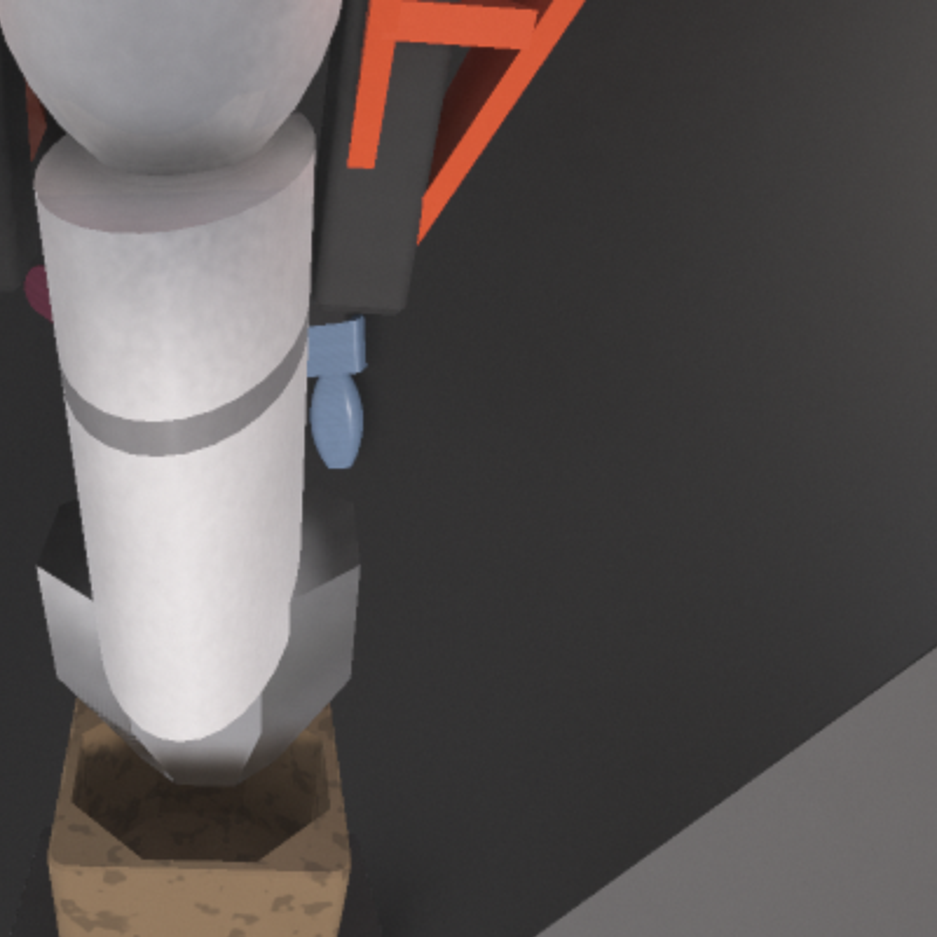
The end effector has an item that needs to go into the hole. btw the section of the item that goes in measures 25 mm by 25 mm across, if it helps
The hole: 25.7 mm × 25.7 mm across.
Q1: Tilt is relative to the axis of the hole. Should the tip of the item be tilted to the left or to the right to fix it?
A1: The tip should be tilted to the left.
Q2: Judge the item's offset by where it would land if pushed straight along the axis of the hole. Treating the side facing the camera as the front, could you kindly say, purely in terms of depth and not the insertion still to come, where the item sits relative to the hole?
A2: In front of it
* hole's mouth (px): (202, 769)
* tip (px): (210, 741)
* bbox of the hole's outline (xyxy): [72, 693, 329, 861]
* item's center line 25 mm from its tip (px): (199, 492)
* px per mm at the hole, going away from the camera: 6.4
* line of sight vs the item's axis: 51°
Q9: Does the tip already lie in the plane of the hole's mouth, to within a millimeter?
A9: no
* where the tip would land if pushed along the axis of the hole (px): (209, 779)
